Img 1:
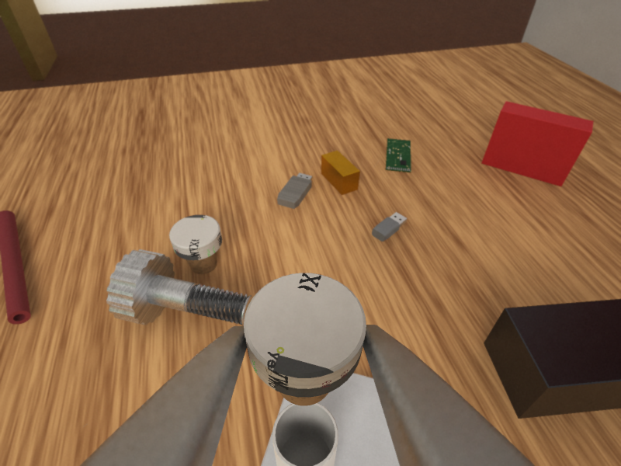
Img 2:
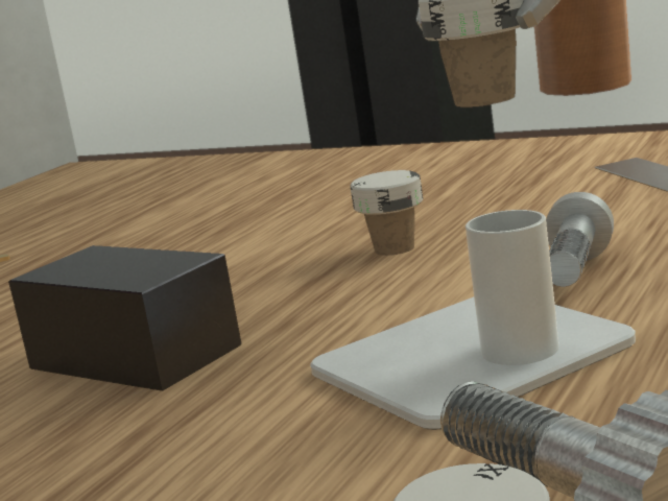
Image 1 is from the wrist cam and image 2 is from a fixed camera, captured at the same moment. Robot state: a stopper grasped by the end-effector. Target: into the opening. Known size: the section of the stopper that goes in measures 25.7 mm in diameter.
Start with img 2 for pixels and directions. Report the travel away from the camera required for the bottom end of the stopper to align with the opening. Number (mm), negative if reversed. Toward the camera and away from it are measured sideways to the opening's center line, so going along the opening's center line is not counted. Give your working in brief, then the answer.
Img 2: lower end at (485, 100), opening at (505, 220)
Img 1: lower end at (304, 376), opening at (305, 433)
Let g be the gap along the axis, d the offset away from img 2's camera, and s the offset to the right in img 2
s ≈ -2.1 mm
In img 2 it looks 41.9 mm out along the axis: 0.96 g + 0.27 d = 41.9
In img 1 it looks 18.0 mm out along the axis: 0.32 g - 0.79 d - 0.53 s = 18.0
Solving: g = 44.6 mm, d = -3.3 mm
Answer: 3.3

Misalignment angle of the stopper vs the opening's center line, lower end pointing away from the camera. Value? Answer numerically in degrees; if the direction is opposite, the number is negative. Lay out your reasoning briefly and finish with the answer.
If it were straight, the stopper would be seen about 80° from end-on
It's seen about 81° from end-on
Its upper end leans 81 - 80 = 1° further from the camera, so its lower end points nearer to the camera
Answer: -1

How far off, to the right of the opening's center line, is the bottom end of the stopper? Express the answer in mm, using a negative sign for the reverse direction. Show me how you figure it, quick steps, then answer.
Lower end at (485, 100), opening at (505, 220)
Gap along the axis ≈ 44.4 mm
Pushed straight in, it lands at (499, 224)
Its miss has a component of 5.9 px to the left
Scale that way ≈ 2.85 px/mm
Offset = 5.9 / 2.85 = 2.1 mm
Answer: -2.1

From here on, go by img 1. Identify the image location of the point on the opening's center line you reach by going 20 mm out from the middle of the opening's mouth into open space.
(305, 415)

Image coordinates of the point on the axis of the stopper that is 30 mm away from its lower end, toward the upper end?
(304, 331)

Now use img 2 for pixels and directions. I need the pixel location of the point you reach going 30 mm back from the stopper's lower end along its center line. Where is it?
(474, 12)

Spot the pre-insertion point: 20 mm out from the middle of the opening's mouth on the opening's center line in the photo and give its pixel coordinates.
(498, 166)

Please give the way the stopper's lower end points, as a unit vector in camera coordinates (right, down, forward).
[0.16, 0.95, 0.27]

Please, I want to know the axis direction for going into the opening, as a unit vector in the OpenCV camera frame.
[0.15, 0.95, 0.28]

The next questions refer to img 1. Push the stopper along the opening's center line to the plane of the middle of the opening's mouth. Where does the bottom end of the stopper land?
(304, 423)
